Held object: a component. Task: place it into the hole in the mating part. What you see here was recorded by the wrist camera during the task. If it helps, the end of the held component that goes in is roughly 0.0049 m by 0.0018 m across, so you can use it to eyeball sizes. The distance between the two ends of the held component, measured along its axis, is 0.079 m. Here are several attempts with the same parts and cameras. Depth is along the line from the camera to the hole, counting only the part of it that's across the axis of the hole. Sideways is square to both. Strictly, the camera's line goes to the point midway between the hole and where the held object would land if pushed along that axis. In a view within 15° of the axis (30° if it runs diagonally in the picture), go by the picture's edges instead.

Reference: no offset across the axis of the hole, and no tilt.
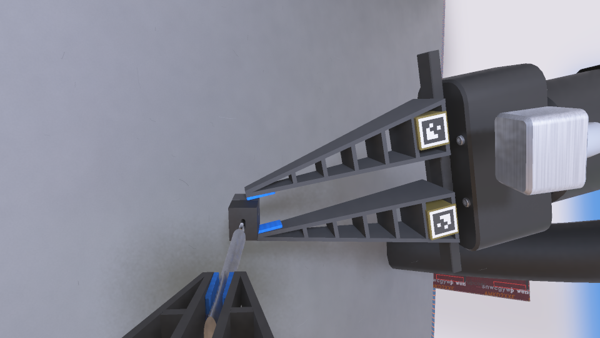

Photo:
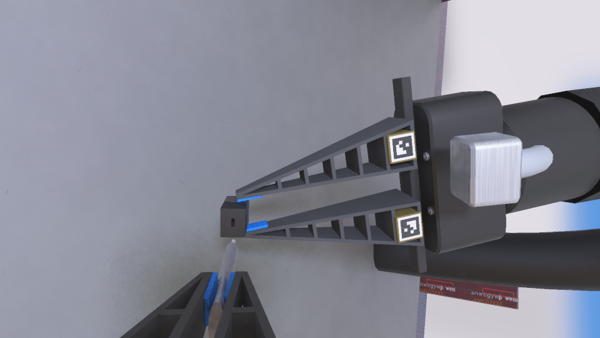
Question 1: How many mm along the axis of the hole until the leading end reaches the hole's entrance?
30.0 mm

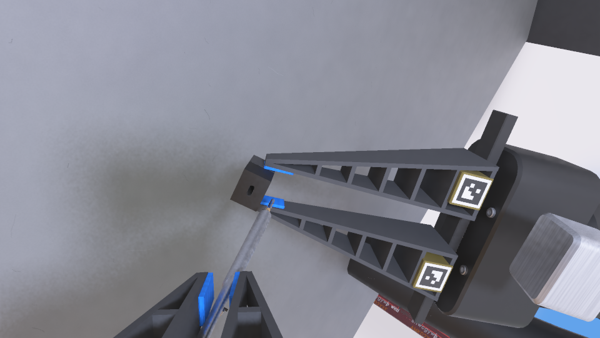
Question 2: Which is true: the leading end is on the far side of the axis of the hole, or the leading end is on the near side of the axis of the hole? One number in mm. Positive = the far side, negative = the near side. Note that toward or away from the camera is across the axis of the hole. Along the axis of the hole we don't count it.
0.7
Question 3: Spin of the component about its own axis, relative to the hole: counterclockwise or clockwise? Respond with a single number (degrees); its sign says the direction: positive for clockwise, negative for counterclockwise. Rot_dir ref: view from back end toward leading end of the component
4
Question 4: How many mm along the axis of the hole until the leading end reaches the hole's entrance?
2.3 mm

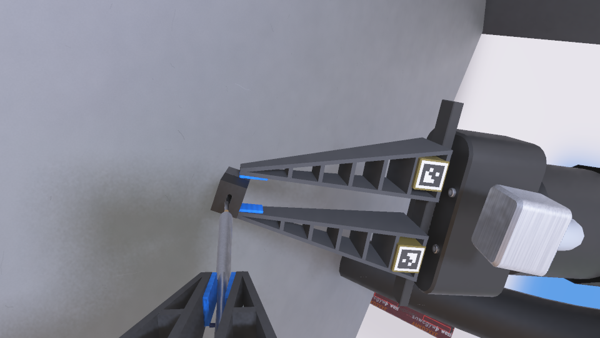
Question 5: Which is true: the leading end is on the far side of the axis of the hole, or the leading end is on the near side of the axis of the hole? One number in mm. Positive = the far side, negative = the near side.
-1.5
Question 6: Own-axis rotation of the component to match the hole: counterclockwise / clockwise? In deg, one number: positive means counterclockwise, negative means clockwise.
-15
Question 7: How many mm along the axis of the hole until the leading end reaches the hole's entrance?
11.8 mm

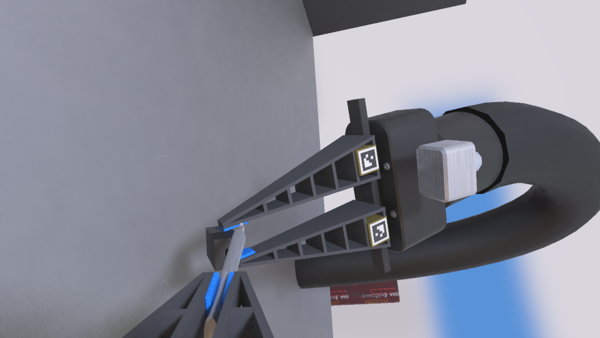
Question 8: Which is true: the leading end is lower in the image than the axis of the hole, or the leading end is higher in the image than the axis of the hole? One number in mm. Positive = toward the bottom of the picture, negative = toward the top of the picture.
-18.5
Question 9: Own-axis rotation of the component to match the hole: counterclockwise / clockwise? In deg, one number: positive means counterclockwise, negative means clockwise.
0
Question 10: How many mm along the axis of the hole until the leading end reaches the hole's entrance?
20.4 mm

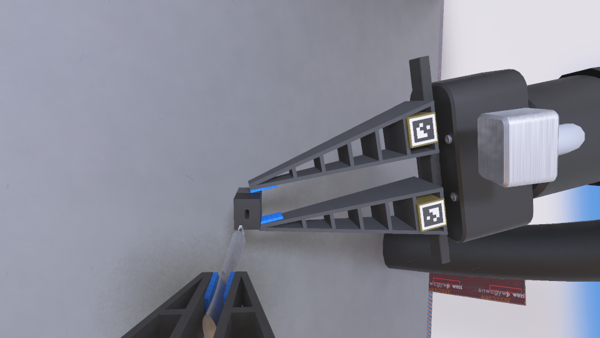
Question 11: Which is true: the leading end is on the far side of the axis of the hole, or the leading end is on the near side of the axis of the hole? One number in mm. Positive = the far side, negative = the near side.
1.8
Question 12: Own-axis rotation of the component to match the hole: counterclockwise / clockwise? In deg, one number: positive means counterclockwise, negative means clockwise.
-12
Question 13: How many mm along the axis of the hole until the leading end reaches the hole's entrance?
18.9 mm

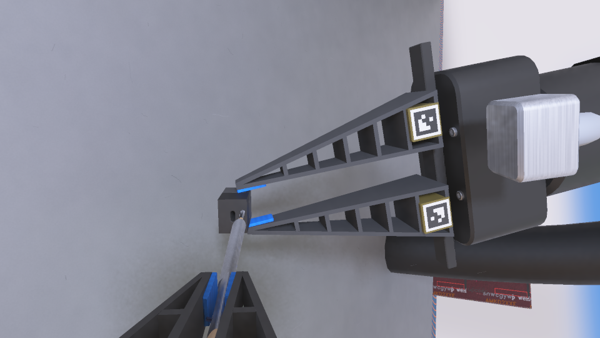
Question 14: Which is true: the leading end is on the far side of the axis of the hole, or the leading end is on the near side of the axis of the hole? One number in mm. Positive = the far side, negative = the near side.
-3.4
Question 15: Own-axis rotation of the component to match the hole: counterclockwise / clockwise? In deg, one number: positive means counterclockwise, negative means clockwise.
20
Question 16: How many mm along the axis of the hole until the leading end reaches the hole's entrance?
3.2 mm
